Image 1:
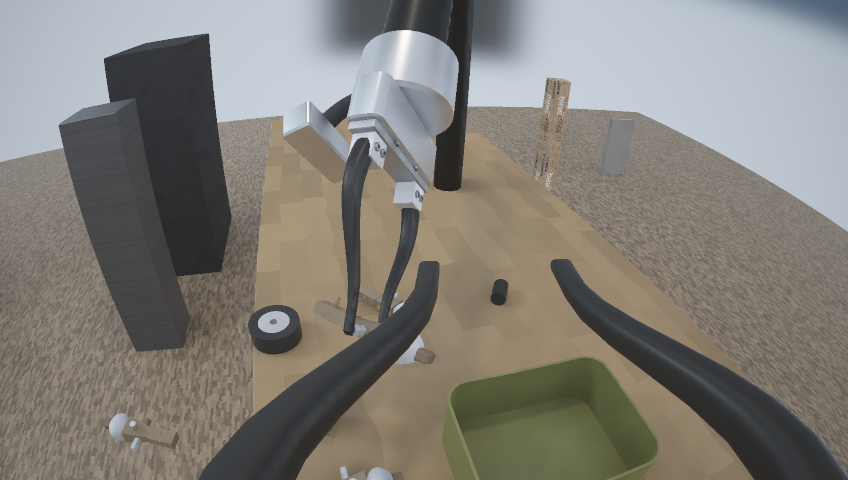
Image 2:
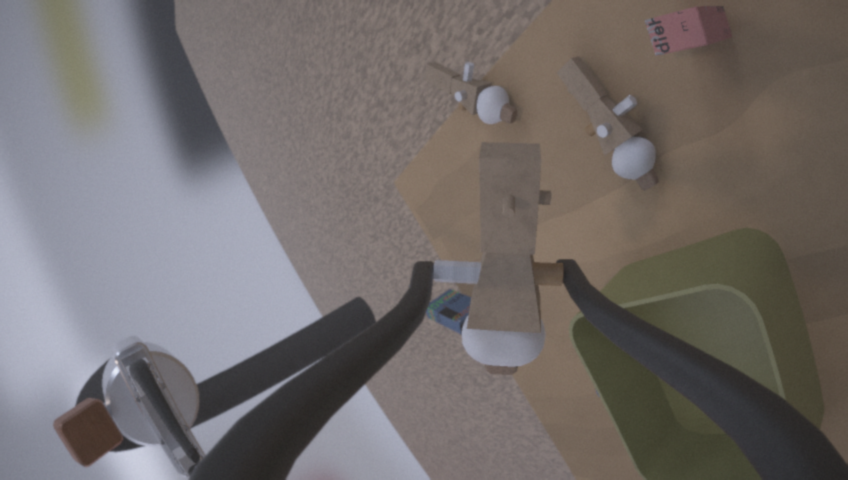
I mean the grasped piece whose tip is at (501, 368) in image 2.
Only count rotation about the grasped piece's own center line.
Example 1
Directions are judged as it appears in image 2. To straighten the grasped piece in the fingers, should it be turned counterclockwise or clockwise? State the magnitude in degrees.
counterclockwise, 8°
